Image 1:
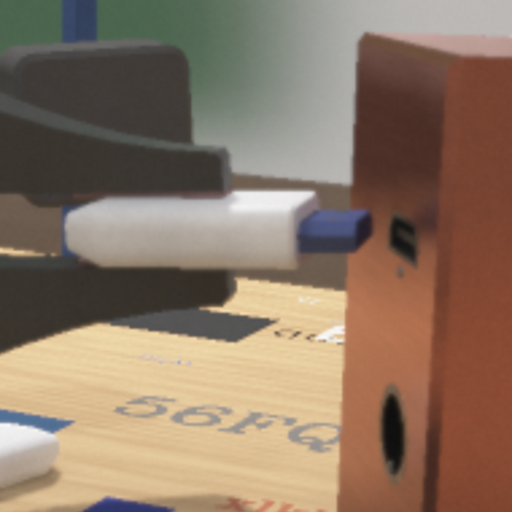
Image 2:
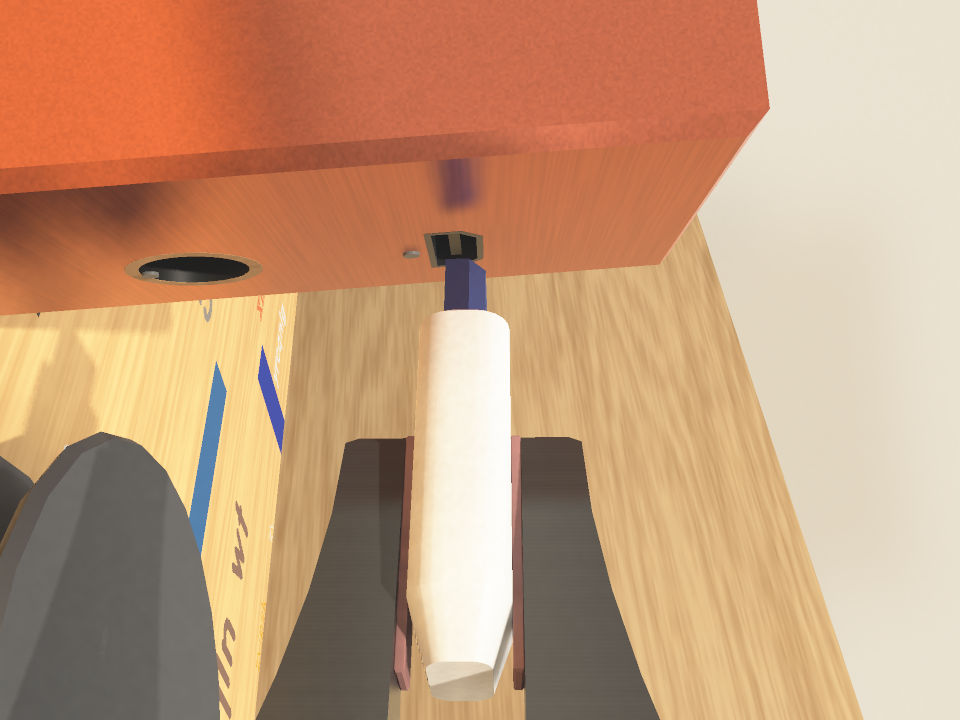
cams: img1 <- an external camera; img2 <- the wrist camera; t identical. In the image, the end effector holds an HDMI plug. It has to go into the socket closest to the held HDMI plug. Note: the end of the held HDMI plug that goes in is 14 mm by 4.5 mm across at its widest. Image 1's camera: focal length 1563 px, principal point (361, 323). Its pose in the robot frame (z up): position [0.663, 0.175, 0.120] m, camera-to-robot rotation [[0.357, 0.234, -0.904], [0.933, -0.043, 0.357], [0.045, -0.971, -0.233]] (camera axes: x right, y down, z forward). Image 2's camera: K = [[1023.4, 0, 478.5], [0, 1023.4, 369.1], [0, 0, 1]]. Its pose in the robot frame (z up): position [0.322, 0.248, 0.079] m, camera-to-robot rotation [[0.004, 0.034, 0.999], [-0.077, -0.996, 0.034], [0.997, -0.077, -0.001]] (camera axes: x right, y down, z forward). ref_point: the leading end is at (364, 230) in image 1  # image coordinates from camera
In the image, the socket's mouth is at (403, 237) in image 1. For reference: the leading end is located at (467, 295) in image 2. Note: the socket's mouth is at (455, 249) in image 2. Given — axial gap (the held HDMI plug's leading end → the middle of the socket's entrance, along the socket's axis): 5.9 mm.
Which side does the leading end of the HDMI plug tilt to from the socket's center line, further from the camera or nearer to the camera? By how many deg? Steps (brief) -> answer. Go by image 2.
If it were straight, the HDMI plug would be seen about 78° from end-on
It's seen about 52° from end-on
Its back end leans 78 - 52 = 26° nearer to the camera, so its leading end points further from the camera
=> 26 degrees further
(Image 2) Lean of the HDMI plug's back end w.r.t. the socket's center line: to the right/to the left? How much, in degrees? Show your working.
Leading end at (467, 295)
30 mm back along its center line: (463, 525)
If it were straight, that would be at (487, 550)
The difference has a component of 20.9 px to the left
At about 9.19 px/mm, that's 20.9 / 9.19 = 2.3 mm
Its back end leans asin(2.3 / 30) = 4° that way, so its leading end points to the right
=> 4 degrees left
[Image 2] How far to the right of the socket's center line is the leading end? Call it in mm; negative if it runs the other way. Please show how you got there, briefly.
Leading end at (467, 295), socket at (455, 249)
Gap along the axis ≈ 5.9 mm
Pushed straight in, it lands at (464, 247)
Its miss has a component of 8.7 px to the right
Scale that way ≈ 8.32 px/mm
Offset = 8.7 / 8.32 = 1.0 mm
=> 1.0
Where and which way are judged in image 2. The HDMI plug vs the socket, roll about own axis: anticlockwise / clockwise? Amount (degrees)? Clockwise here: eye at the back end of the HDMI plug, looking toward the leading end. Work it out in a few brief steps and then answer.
Across its leading end, its midline runs from (448, 295) to (486, 295)
Matched to the socket, that would run from (448, 295) to (486, 295)
So it's rolled about 0°
=> 0 degrees
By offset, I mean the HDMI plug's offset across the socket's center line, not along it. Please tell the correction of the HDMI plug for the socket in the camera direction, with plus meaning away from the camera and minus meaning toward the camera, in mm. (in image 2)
+0.8 mm
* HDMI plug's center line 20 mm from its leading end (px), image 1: (238, 228)
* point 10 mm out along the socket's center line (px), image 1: (340, 237)
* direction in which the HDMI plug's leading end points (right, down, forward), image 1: [0.98, 0.02, -0.20]
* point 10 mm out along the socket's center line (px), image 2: (461, 331)
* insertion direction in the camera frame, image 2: [-0.08, -0.99, 0.14]
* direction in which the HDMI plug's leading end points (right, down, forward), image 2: [0.01, -0.83, 0.56]
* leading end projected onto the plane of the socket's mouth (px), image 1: (402, 229)
